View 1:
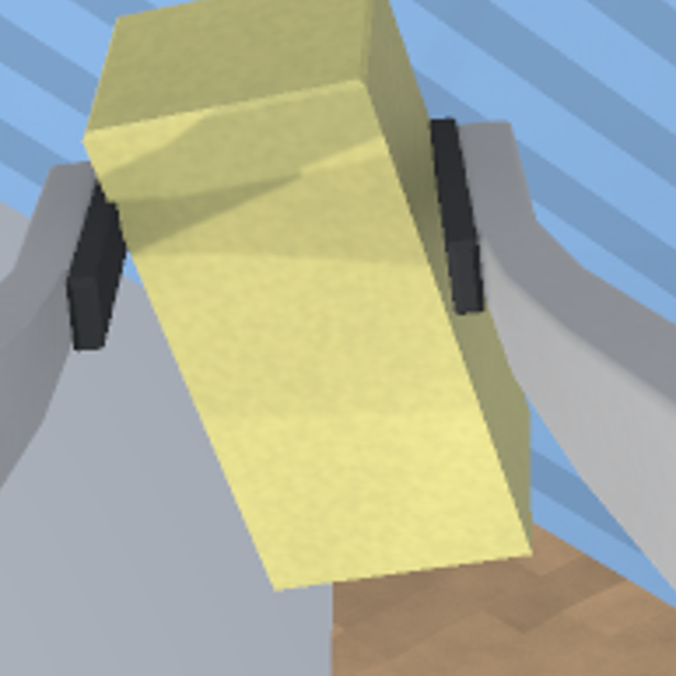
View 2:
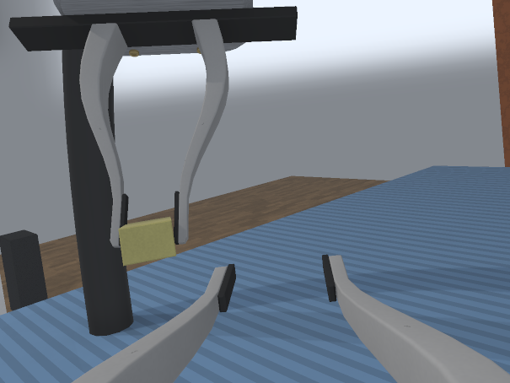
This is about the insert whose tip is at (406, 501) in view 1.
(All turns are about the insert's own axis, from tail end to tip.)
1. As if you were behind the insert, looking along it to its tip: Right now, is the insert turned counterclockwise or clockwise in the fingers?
clockwise
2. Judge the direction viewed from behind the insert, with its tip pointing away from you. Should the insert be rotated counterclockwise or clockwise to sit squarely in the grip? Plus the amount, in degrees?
6.4 deg counterclockwise
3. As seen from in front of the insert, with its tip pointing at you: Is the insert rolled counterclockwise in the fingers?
yes
